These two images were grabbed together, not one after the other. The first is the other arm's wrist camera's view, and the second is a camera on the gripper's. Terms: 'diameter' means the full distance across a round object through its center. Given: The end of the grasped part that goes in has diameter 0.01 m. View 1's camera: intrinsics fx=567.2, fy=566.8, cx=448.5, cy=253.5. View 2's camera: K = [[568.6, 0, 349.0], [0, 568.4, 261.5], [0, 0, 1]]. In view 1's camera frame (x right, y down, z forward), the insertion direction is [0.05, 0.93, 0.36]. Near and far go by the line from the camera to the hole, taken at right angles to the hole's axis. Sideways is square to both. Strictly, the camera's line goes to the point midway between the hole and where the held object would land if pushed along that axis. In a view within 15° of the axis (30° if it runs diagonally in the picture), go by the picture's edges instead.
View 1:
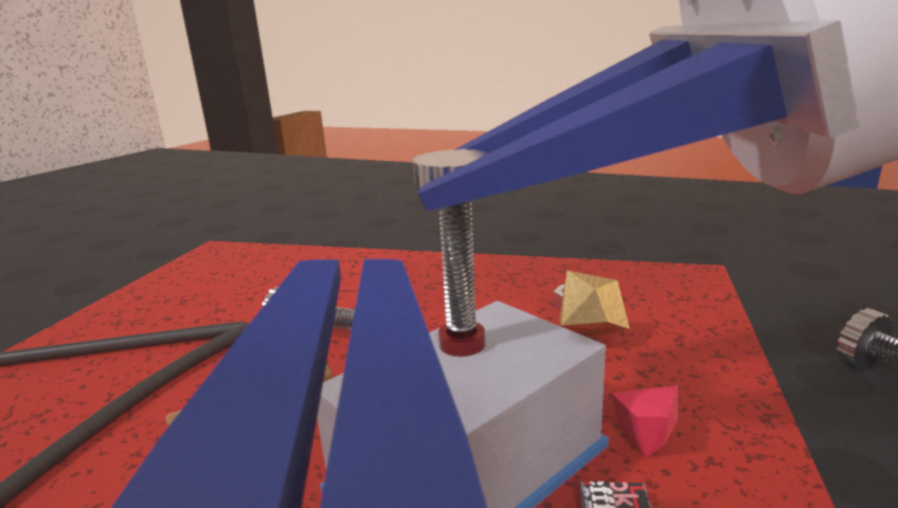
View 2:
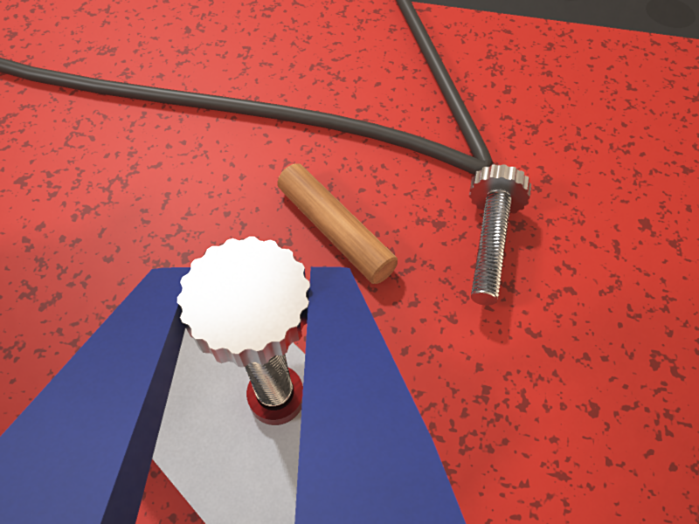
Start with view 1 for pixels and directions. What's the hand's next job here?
It's lined up and straight, so push it straight in.
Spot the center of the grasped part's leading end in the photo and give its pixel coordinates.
(461,324)
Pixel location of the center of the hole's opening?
(461,330)
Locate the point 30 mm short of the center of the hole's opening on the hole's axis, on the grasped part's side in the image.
(457,244)
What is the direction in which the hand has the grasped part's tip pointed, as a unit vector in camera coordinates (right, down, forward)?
[0.05, 0.93, 0.36]
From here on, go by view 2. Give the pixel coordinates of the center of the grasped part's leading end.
(273,388)
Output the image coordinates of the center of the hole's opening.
(274,391)
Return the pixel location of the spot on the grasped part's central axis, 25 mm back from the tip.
(262,352)
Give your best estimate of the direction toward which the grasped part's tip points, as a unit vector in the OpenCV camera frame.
[-0.02, 0.52, 0.86]
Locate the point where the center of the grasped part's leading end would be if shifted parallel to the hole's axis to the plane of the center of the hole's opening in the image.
(274,391)
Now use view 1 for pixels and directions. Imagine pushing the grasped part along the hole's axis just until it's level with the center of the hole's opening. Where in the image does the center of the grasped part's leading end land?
(461,330)
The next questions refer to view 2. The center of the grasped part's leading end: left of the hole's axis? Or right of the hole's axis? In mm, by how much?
0.1 mm left
